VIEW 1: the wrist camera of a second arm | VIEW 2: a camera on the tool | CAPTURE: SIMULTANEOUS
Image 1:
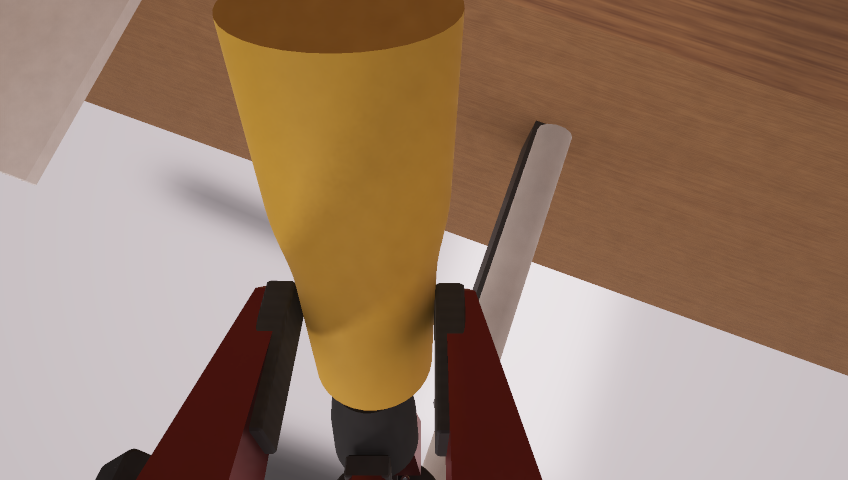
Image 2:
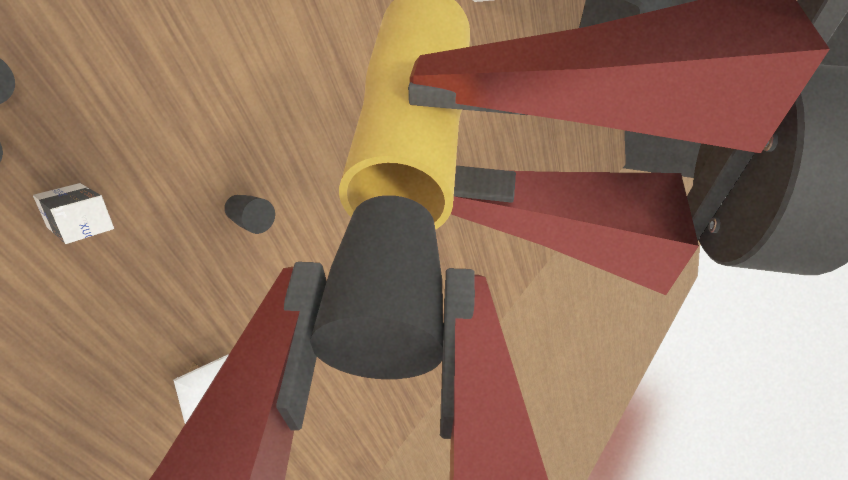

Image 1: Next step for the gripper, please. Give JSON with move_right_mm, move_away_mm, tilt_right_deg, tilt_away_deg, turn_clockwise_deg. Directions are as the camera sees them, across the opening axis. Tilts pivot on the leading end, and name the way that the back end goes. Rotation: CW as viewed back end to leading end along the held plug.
{"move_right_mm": 2.1, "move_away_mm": 0.5, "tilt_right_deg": 0, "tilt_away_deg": 2, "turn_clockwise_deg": 0}
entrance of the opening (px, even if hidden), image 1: (374, 356)
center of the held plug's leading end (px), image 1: (370, 378)
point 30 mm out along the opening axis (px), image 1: (379, 405)
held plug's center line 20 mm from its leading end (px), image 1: (373, 411)
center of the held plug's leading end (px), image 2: (393, 224)
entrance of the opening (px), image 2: (395, 200)
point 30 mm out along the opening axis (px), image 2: (380, 283)
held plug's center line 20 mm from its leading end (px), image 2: (385, 284)
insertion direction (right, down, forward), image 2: [0.09, -0.76, 0.64]
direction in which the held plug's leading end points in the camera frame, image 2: [0.05, -0.77, 0.64]
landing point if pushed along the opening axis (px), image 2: (398, 195)
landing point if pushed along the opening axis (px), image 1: (367, 358)
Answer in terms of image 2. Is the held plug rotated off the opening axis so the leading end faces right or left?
left
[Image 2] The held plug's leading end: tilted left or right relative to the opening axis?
left
